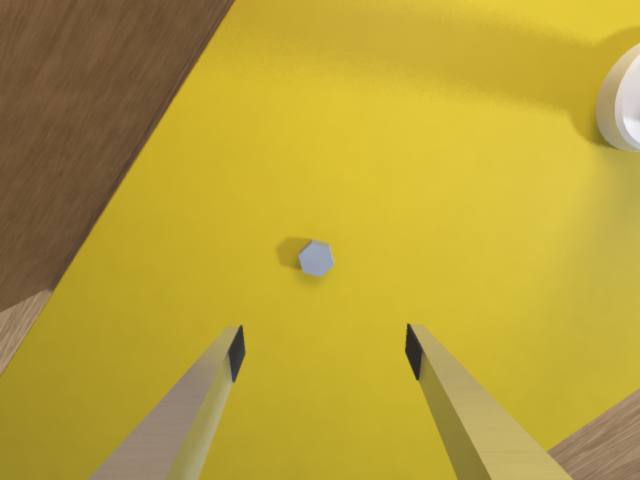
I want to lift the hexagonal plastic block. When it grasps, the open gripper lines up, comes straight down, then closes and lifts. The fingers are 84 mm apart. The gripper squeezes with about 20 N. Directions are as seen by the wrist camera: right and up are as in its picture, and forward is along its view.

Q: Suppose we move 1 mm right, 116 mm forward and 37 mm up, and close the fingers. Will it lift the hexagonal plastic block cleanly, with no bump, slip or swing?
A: No.
